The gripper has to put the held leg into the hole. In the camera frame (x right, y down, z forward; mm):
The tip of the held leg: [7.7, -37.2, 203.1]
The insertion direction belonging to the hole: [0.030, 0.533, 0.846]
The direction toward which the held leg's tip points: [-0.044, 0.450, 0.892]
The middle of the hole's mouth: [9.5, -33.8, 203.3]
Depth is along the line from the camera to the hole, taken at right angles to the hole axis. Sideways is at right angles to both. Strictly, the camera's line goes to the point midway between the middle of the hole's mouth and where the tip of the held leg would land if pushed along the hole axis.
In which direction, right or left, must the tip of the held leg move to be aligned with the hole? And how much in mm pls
Right, 1.8 mm
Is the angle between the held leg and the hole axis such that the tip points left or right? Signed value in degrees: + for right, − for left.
-4
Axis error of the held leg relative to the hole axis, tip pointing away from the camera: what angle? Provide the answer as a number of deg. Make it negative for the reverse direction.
5
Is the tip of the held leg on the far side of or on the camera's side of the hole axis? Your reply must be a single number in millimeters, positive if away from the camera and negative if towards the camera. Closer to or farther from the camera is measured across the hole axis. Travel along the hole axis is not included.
2.7
